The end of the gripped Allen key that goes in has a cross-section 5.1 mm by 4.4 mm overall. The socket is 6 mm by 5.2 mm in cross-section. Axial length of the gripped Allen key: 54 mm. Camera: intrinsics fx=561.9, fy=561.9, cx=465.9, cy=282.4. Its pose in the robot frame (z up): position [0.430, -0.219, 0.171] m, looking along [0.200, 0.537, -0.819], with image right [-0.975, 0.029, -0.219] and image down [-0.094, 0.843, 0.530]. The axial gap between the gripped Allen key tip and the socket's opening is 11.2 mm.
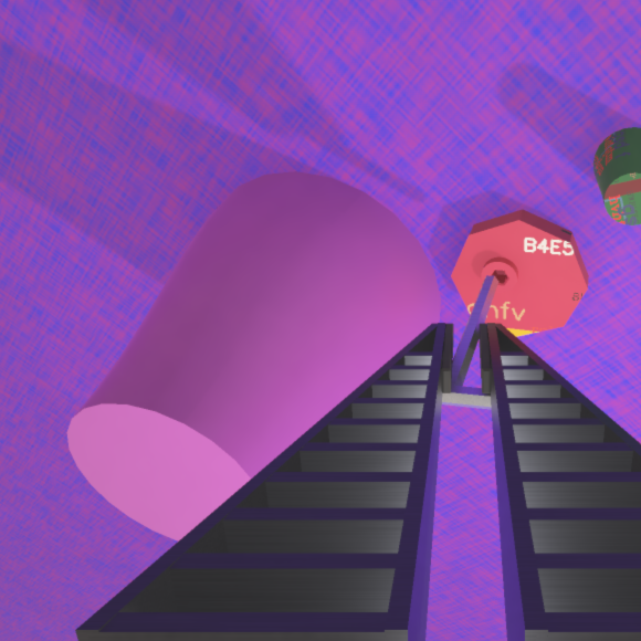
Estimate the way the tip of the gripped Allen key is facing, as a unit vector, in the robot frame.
[-0.02, -0.03, -1.00]
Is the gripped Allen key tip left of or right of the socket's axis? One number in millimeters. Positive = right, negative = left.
-2.1
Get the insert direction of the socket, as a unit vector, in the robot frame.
[0.00, 0.00, -1.00]
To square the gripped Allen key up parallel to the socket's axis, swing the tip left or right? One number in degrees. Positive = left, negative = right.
1
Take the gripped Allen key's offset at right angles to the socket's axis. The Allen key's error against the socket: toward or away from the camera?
Toward
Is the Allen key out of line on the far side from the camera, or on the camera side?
On the camera side, 5.2 mm.
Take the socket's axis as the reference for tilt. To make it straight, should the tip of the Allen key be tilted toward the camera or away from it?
The tip should be tilted 2° away from the camera.
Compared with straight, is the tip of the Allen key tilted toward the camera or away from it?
The tip is tilted 2° toward the camera.
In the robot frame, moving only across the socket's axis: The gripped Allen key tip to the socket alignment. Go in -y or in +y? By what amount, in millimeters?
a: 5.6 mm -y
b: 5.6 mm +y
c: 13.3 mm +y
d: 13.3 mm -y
b
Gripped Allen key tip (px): x=491, y=280
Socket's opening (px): x=499, y=277
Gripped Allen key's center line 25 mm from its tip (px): x=473, y=328
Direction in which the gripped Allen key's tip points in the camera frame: [0.24, -0.55, 0.80]
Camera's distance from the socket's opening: 19.3 cm
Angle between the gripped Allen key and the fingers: 22°
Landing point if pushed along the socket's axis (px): x=497, y=263
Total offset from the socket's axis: 5.6 mm
